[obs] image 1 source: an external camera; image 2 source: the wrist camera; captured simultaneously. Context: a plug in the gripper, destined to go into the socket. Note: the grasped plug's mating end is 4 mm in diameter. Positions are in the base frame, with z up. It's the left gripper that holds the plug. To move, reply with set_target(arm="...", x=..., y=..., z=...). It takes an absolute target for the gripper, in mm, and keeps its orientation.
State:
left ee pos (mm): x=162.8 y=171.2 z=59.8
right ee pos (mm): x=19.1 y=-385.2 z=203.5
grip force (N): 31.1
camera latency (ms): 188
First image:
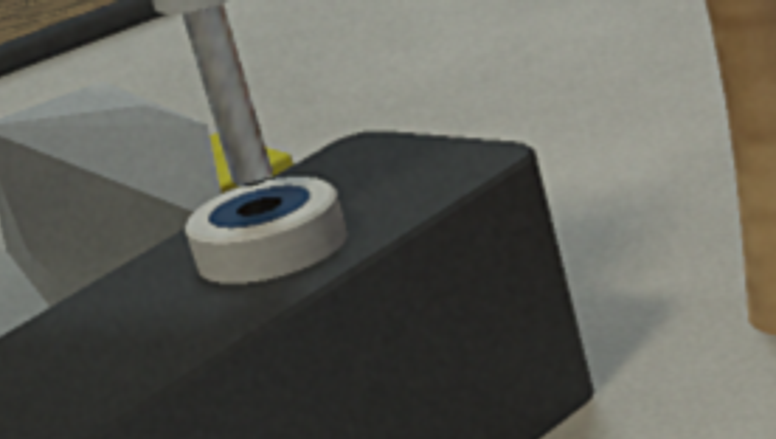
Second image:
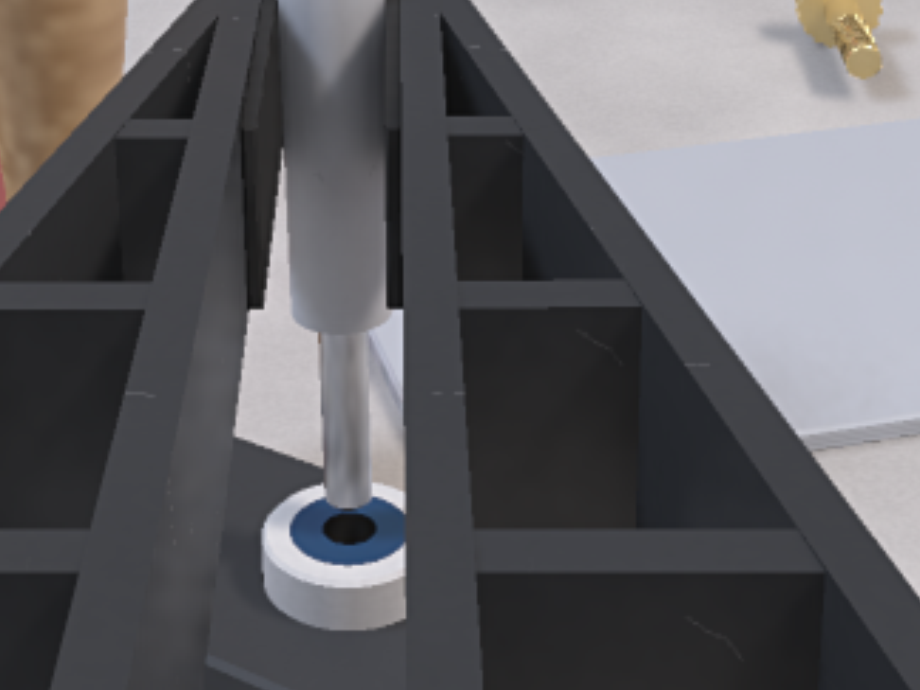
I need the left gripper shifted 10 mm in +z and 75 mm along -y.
set_target(arm="left", x=162.8, y=96.2, z=69.8)
